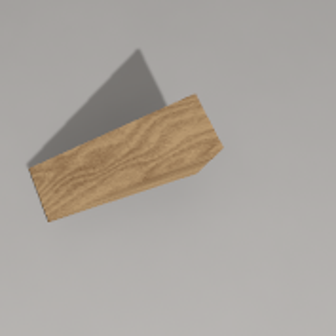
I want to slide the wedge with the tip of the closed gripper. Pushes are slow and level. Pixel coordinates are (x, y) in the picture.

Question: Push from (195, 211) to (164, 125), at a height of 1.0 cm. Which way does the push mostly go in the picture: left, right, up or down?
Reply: up

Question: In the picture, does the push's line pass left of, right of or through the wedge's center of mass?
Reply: Right of it

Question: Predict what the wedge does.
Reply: It slides, and turns counterclockwise by about 50° (seen from above).
